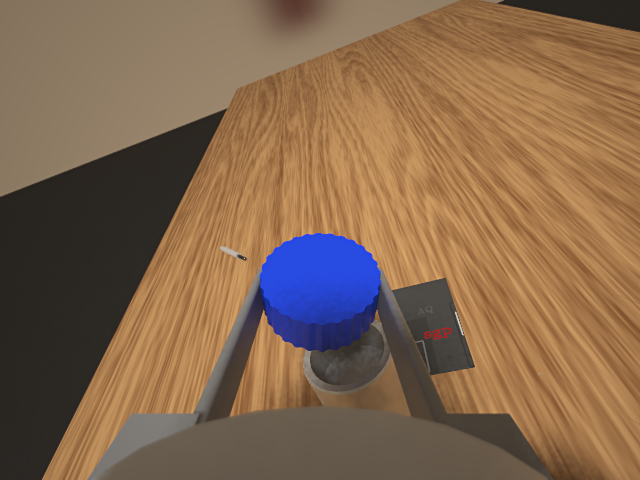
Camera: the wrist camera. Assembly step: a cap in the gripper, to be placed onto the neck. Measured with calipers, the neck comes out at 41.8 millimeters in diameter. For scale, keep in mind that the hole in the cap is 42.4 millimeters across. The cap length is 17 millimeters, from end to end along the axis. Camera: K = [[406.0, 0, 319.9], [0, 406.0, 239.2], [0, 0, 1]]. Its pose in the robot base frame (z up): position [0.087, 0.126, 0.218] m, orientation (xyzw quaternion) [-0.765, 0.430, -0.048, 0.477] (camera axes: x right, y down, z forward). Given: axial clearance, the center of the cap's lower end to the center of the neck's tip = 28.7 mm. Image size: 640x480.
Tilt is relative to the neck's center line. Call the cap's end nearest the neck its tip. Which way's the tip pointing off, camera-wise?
Away from the camera.

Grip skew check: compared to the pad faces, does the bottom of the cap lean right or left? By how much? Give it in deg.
0°

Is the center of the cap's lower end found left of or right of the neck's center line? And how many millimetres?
1 mm left

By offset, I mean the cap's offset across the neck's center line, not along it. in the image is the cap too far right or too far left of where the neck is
too far left

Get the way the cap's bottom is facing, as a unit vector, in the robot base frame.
[-0.11, 0.35, -0.93]

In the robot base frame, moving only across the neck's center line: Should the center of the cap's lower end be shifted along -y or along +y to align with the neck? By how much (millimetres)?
4 mm -y

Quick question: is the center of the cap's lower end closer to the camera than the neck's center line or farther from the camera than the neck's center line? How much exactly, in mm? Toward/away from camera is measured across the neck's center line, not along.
4 mm farther

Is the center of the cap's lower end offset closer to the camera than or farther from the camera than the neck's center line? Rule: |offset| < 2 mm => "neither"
Farther

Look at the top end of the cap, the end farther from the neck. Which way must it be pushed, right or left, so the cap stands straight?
Left

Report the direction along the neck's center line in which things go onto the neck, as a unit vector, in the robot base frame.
[0.00, 0.00, -1.00]

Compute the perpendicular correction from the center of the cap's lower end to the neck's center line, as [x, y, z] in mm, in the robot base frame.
[-1.2, -3.6, 0.0]

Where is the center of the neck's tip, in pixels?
[346, 350]

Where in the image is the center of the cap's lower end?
[320, 301]

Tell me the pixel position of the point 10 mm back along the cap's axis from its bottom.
[320, 286]

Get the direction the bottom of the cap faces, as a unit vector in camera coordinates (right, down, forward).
[0.00, 0.72, 0.69]

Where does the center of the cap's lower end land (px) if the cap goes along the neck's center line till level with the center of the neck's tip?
[341, 345]
